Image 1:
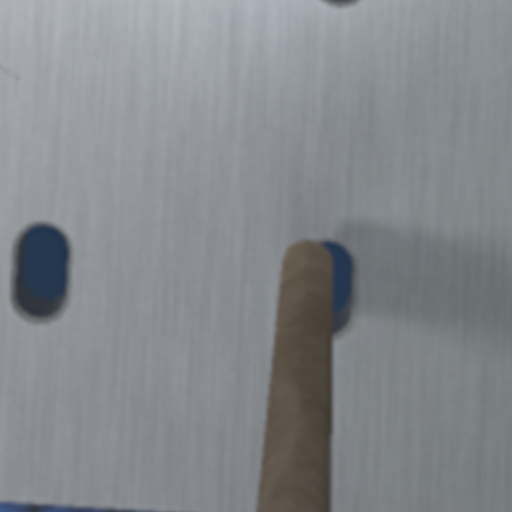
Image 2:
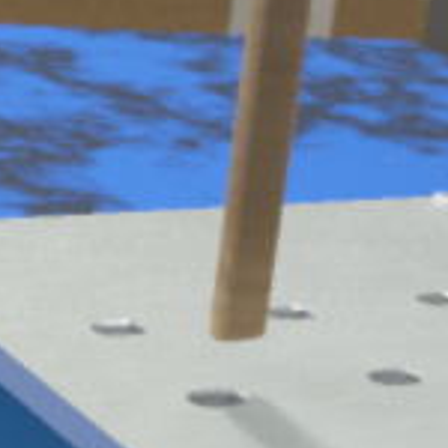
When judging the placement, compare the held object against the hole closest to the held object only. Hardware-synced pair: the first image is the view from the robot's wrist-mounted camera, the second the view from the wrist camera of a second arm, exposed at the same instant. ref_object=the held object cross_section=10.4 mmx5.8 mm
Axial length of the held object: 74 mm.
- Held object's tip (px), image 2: [236, 336]

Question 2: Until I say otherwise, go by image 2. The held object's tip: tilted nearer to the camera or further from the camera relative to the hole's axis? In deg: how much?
Nearer, 1°
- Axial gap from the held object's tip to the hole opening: 9.6 mm
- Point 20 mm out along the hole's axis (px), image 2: [235, 284]
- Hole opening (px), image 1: [327, 289]
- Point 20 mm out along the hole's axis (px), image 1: [331, 360]
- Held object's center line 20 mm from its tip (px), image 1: [303, 359]
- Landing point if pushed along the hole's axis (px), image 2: [228, 389]

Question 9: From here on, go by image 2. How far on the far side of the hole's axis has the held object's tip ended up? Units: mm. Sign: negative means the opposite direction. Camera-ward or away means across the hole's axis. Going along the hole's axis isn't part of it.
4.4

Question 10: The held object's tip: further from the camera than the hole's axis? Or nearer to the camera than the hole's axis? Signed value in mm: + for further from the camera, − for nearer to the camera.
4.4
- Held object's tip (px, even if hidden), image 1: [307, 285]

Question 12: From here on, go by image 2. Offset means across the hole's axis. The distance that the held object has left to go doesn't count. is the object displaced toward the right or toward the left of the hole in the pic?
toward the right

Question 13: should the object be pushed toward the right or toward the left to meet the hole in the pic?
toward the left

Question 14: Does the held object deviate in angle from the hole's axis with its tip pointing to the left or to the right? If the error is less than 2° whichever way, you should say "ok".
ok
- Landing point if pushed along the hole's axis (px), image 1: [306, 255]
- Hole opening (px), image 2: [218, 397]
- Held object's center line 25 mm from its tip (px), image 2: [256, 188]

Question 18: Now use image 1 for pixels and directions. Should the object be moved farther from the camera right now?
Yes

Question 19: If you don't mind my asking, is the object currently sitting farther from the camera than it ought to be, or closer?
closer

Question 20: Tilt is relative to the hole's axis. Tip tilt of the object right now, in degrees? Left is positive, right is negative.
-2°

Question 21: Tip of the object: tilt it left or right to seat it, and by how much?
Left by 2°
